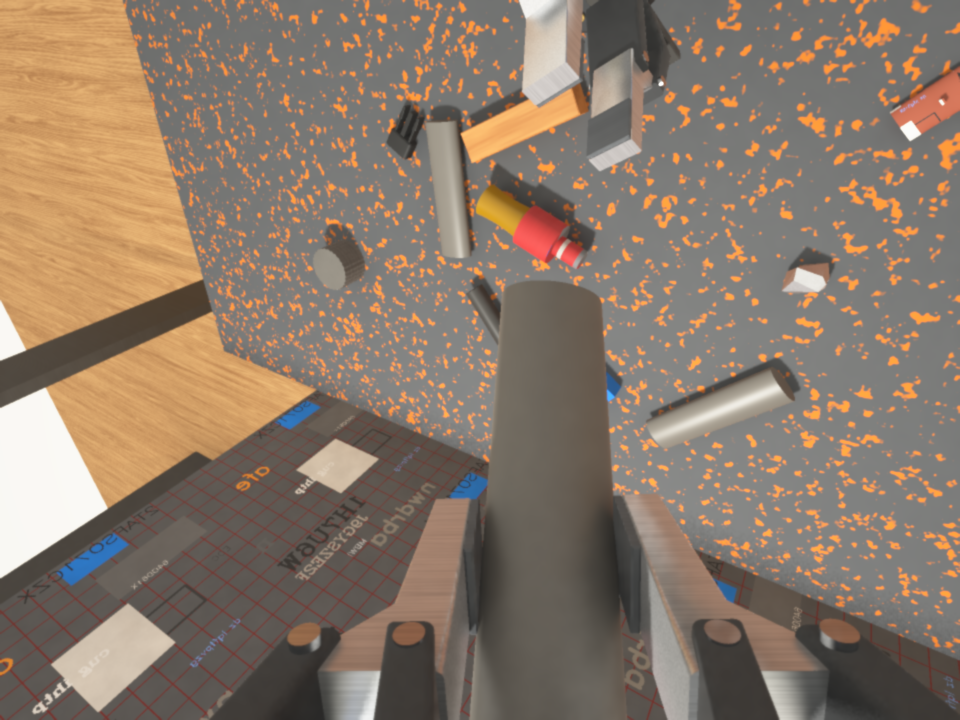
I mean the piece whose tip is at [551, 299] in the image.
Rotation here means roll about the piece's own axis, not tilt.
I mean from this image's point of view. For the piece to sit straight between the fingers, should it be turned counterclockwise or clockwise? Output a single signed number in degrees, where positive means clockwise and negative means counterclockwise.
-11
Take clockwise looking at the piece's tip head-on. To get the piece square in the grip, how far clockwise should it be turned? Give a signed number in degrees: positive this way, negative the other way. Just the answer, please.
11
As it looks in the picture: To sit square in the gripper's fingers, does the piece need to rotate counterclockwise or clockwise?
Counterclockwise
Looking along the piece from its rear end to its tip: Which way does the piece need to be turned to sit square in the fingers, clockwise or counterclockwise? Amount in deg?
Counterclockwise, 11°
